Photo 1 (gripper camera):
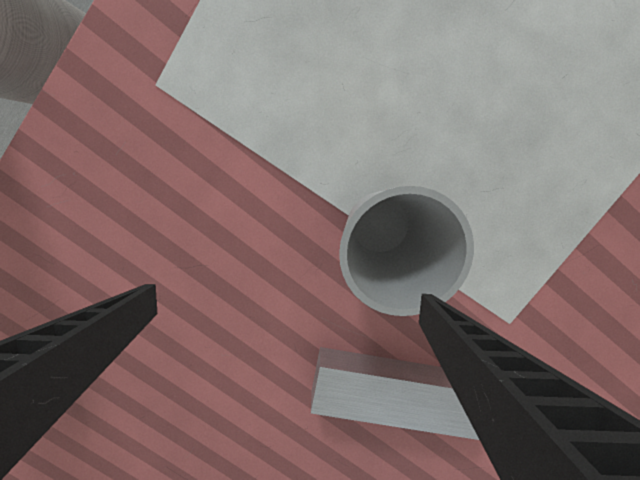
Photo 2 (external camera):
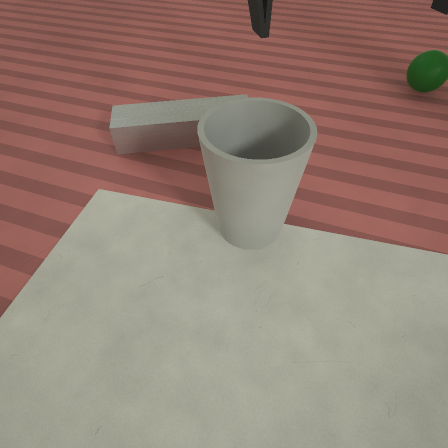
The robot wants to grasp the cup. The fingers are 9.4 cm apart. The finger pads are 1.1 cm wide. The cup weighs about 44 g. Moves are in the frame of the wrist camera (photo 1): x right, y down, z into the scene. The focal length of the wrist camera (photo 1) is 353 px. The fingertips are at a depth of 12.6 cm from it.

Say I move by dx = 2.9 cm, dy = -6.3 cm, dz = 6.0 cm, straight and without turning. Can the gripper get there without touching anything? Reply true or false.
false

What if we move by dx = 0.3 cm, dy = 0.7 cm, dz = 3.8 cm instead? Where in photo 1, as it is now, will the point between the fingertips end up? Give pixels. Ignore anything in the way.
(302, 304)

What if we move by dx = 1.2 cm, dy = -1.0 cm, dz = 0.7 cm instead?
(323, 274)
